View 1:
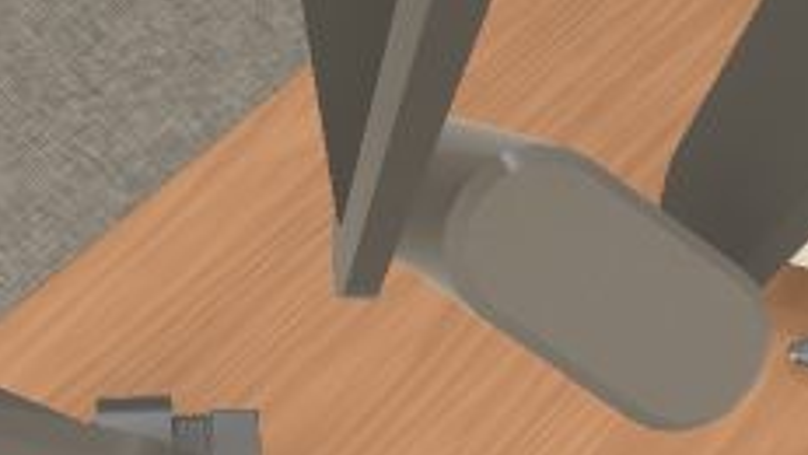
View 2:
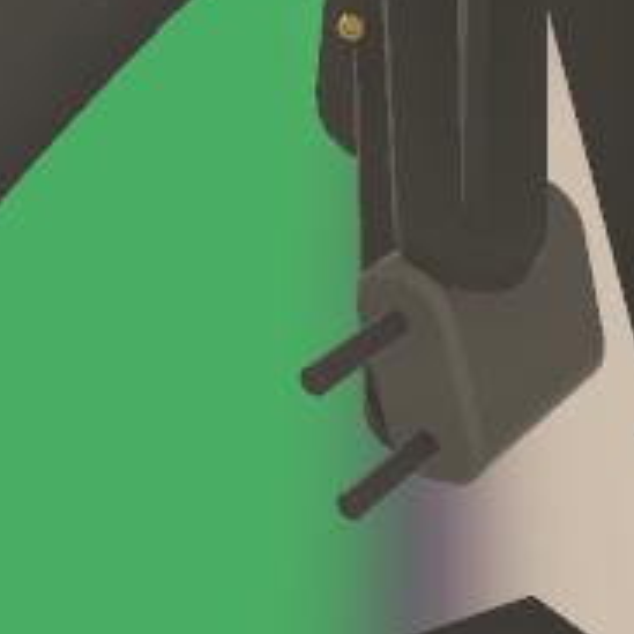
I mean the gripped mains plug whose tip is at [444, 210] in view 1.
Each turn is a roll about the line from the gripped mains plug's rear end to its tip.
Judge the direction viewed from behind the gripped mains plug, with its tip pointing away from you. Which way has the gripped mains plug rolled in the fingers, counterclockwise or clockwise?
clockwise
